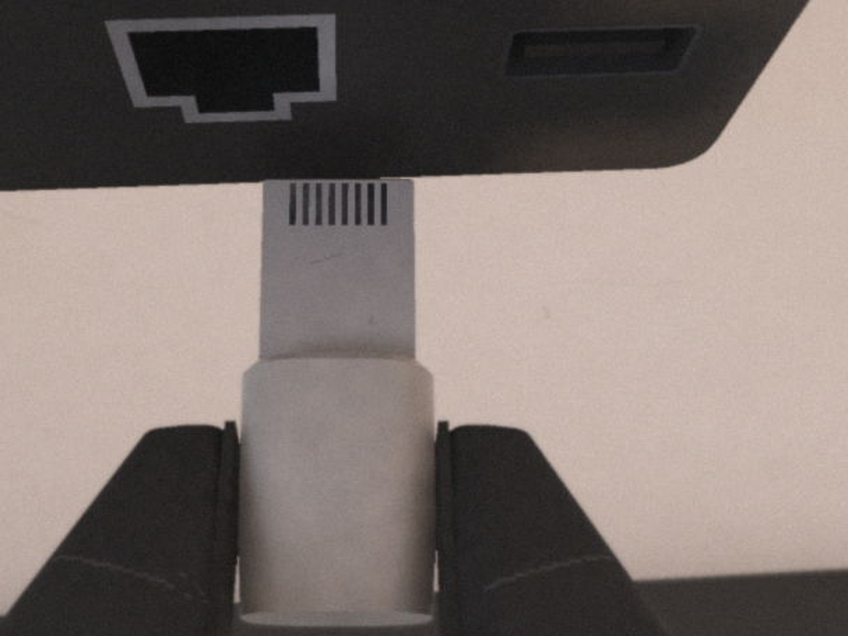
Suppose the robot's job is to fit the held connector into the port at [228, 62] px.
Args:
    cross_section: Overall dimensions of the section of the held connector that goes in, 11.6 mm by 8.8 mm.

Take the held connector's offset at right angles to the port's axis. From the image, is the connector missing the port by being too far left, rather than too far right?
No
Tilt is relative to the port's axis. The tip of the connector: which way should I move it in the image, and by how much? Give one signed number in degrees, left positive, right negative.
3°
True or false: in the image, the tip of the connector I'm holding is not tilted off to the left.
True
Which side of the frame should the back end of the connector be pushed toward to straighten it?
Right
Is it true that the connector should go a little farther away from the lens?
No
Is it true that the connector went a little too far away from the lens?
Yes
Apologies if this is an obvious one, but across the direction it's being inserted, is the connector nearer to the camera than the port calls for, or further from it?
further
